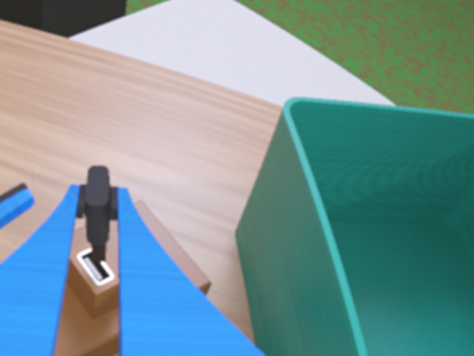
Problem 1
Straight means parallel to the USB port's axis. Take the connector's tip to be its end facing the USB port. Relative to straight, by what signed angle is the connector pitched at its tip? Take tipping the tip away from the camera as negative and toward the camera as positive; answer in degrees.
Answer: +3°
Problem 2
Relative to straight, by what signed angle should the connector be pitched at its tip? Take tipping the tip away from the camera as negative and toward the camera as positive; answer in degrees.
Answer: -3°
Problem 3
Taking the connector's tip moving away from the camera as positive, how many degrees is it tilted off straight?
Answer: -3°
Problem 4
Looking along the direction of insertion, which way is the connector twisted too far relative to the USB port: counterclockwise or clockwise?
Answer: clockwise
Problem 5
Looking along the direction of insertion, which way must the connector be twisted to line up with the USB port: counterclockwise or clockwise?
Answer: counterclockwise
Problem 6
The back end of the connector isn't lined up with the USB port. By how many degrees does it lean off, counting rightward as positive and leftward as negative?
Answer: -6°
